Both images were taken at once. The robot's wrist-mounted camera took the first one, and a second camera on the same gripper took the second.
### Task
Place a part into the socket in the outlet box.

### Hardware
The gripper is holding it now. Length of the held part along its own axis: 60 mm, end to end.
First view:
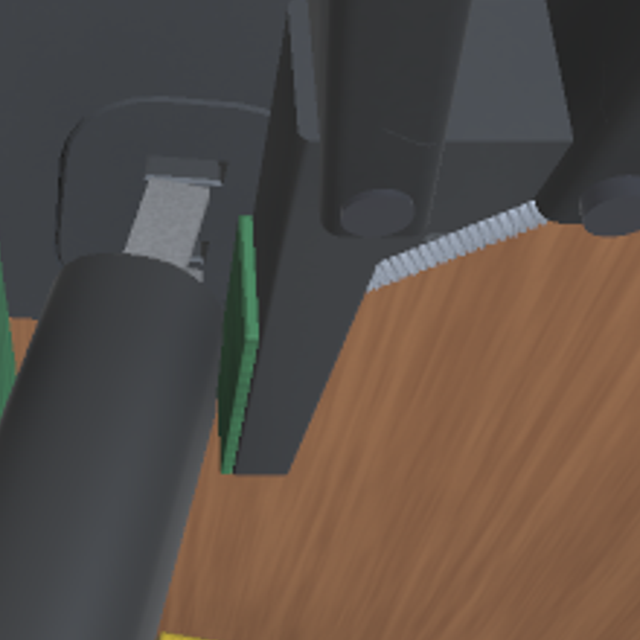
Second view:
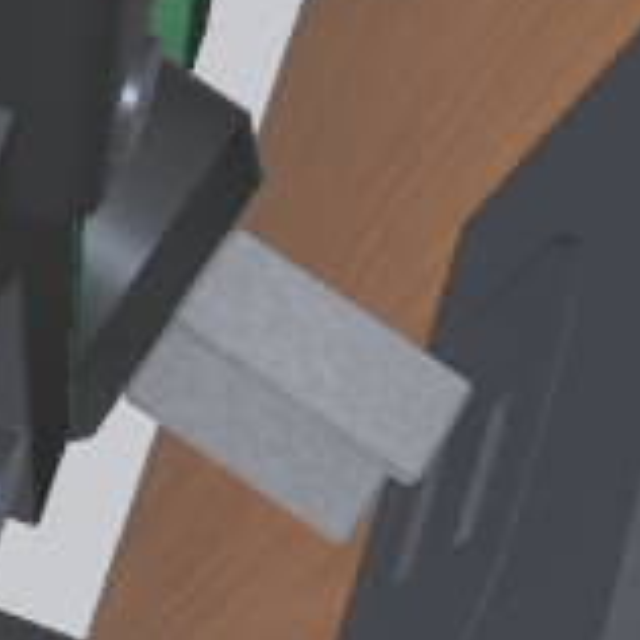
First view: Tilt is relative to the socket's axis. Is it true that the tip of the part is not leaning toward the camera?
Yes

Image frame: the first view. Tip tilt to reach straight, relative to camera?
3° toward the camera.

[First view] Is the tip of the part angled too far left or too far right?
Too far right

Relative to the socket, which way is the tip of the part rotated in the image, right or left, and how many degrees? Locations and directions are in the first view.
Right, 14 degrees

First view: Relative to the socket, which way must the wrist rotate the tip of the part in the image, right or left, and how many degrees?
Left, 14 degrees

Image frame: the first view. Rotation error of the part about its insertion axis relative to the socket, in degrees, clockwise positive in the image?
-6
